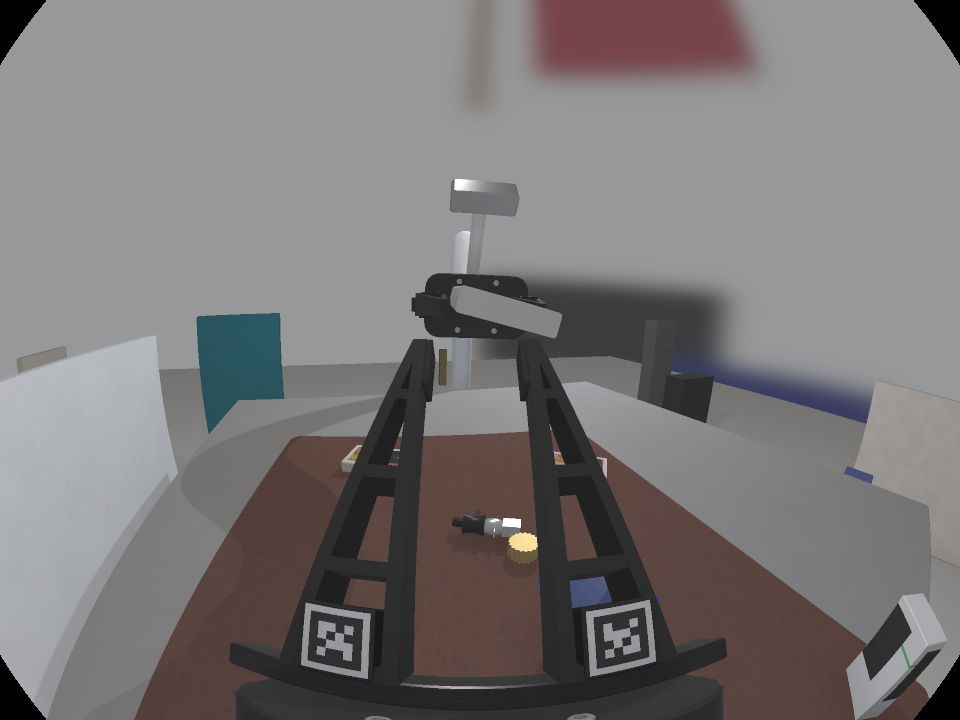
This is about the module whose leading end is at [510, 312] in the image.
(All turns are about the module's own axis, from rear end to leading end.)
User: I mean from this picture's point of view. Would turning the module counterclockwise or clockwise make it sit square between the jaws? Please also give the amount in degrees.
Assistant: counterclockwise, 13 deg
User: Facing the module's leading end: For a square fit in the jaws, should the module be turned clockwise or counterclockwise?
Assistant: counterclockwise
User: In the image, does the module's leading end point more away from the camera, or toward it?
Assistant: toward
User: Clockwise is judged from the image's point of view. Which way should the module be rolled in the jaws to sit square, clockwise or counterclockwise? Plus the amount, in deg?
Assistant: counterclockwise, 13 deg
